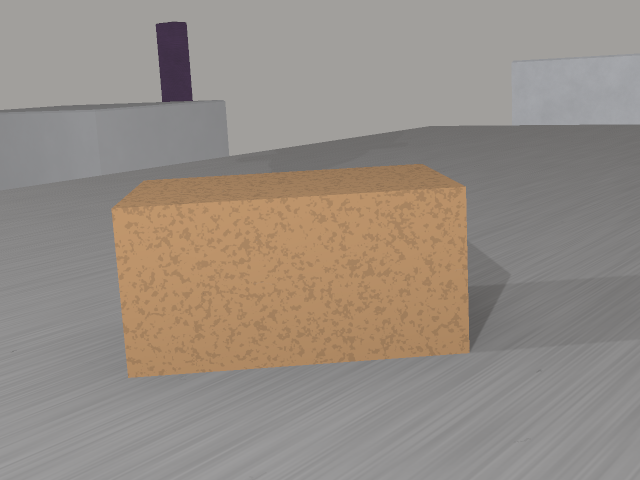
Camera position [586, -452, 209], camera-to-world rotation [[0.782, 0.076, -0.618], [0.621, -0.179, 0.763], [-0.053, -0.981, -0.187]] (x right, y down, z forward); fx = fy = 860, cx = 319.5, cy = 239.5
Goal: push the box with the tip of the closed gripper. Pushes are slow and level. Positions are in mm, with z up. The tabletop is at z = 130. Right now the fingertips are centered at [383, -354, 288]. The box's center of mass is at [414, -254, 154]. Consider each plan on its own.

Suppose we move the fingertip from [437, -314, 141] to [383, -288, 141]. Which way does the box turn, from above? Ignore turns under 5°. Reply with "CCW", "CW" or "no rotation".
CW

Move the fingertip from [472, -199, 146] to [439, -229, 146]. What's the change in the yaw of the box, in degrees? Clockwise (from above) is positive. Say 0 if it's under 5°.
0

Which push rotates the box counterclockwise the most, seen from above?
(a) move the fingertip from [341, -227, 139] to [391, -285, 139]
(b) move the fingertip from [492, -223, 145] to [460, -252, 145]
(a)

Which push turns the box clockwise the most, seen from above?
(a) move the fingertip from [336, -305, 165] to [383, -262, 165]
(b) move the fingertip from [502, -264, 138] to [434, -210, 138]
(a)
